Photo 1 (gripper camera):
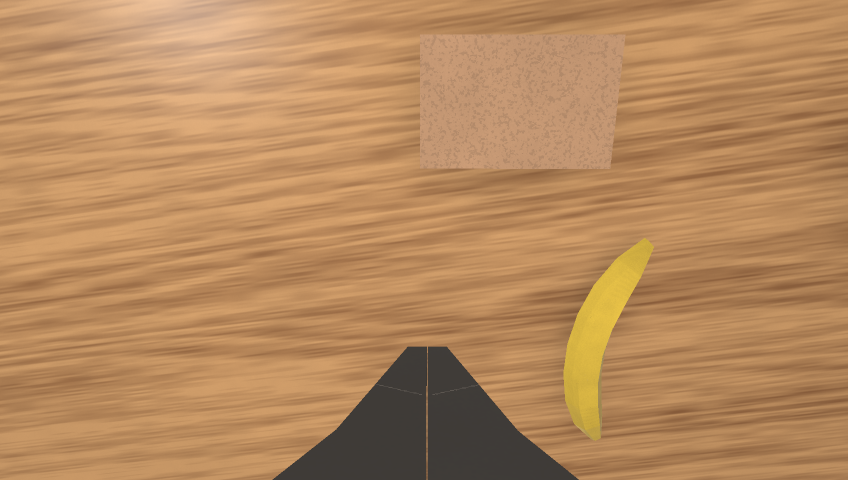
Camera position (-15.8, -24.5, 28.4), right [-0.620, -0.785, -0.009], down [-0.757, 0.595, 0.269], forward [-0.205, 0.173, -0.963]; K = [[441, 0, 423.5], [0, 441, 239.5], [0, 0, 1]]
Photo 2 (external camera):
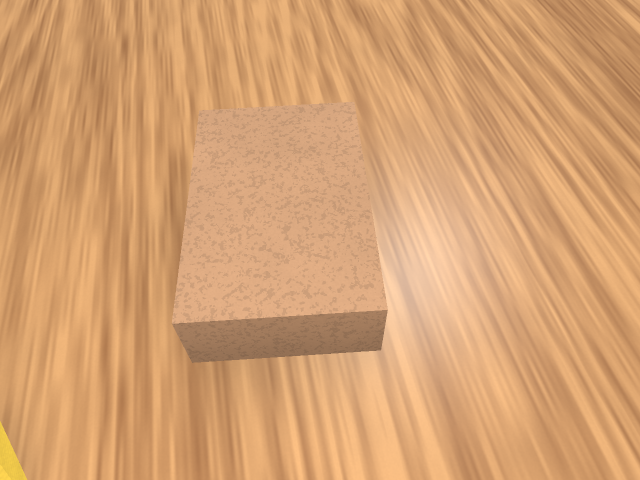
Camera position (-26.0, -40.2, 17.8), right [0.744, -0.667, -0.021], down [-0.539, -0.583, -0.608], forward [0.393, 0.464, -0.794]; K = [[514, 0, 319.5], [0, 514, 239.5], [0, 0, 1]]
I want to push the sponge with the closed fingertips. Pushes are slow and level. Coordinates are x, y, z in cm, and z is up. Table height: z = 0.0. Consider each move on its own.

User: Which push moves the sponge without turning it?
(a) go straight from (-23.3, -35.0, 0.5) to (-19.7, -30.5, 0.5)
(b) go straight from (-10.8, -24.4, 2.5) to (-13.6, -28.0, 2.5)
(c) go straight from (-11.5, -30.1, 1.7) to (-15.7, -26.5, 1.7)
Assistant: (a)

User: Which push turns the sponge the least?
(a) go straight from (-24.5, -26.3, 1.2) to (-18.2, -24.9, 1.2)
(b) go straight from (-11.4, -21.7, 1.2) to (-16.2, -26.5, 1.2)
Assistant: (b)

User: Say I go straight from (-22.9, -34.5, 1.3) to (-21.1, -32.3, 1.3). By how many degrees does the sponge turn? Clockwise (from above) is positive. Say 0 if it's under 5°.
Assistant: 0

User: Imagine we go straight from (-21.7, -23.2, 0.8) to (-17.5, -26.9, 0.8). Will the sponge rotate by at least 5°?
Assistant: Yes.

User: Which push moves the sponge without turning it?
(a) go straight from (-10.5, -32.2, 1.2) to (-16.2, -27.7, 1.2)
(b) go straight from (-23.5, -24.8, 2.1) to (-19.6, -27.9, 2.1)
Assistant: (b)

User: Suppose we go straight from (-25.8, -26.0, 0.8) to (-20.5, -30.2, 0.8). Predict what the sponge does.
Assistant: It slides, and turns counterclockwise by about 20° (seen from above).

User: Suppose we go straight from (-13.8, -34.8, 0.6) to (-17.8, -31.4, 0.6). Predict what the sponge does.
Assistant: It slides, and turns clockwise by about 5° (seen from above).

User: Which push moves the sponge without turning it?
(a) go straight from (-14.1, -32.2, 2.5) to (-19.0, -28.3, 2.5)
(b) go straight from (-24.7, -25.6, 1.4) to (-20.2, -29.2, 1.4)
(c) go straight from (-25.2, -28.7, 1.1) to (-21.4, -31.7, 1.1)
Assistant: (a)
